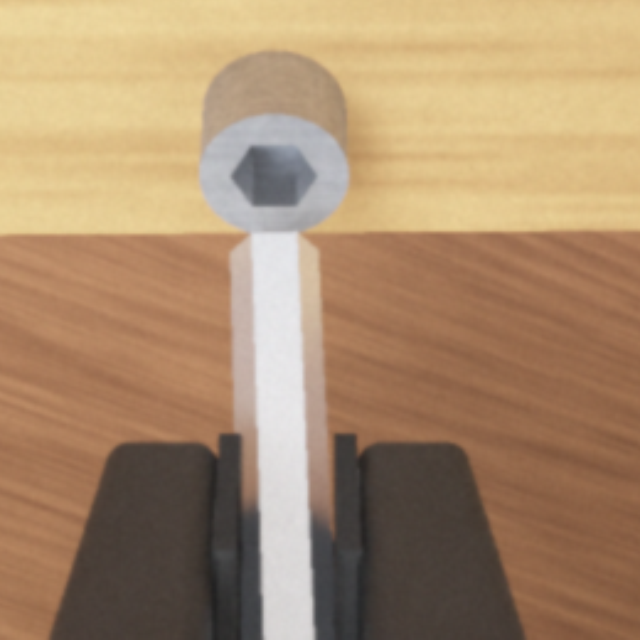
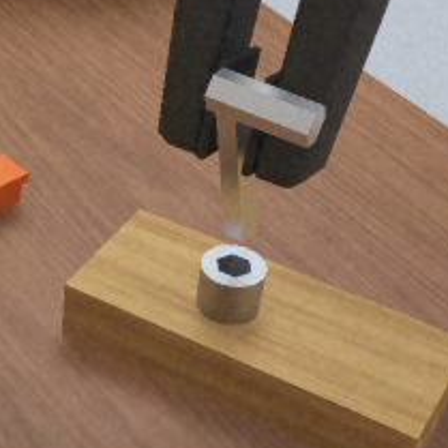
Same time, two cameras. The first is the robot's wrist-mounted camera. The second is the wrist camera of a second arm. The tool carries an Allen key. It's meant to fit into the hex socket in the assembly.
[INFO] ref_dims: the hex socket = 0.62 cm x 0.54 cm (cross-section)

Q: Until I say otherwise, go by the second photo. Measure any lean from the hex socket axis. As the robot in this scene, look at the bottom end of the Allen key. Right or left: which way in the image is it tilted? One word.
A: right
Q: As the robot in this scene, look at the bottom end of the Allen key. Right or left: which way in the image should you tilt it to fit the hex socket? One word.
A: left
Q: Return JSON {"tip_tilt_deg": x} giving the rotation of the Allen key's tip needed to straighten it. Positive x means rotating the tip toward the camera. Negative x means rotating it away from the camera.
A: {"tip_tilt_deg": 23}
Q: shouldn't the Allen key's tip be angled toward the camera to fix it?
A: yes
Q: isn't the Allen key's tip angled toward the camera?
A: no
